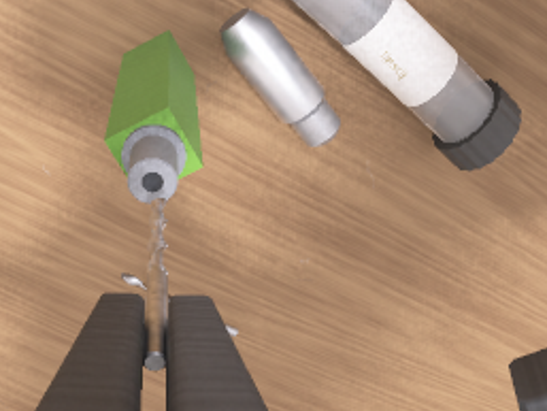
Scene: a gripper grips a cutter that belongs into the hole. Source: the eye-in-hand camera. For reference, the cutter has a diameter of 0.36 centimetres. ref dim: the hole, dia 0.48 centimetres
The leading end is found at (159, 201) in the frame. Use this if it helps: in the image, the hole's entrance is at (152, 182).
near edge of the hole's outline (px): (152, 172)
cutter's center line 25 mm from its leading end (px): (157, 267)
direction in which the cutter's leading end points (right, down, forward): [-0.01, -0.38, 0.92]
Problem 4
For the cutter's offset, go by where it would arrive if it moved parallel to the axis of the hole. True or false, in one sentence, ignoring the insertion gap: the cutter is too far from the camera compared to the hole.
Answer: False, it is not too far from the camera.
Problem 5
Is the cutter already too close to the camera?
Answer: Yes
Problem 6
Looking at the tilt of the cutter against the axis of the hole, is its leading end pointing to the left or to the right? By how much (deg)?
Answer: 0°
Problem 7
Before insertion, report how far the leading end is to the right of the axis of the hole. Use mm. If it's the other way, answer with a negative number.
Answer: 1.6
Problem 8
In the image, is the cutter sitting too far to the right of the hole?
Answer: Yes
